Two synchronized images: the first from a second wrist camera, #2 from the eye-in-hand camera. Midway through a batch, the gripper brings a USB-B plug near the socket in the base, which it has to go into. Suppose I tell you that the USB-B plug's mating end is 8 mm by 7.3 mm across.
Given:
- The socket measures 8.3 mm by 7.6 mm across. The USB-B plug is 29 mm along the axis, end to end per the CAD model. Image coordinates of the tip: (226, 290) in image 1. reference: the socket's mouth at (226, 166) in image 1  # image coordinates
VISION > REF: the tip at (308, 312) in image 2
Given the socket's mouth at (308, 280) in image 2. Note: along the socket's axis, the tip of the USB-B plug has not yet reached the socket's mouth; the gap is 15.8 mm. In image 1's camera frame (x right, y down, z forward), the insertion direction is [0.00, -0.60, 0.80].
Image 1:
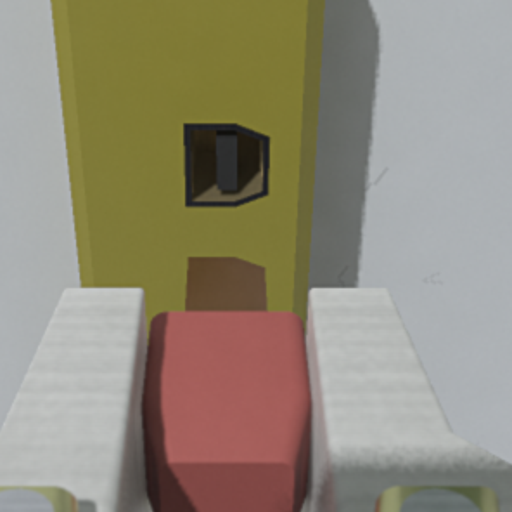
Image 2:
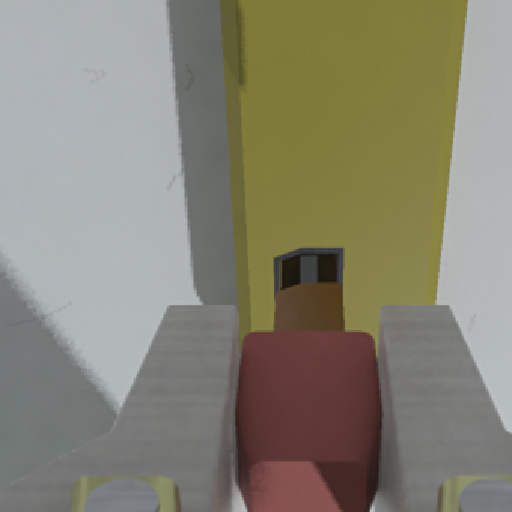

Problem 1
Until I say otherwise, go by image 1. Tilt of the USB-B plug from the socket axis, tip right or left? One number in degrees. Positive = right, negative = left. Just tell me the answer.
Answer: 0
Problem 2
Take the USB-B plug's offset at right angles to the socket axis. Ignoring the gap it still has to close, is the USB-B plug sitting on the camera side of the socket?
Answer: No
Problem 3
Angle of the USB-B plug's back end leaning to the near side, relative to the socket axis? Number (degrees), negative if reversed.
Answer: 0
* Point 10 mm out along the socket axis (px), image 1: (226, 212)
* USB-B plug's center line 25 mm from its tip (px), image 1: (226, 470)
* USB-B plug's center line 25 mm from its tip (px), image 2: (308, 468)
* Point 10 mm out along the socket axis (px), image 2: (308, 323)
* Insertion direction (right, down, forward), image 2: [0.00, -0.60, 0.80]
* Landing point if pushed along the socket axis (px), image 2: (308, 243)
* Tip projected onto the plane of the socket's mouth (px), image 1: (226, 211)
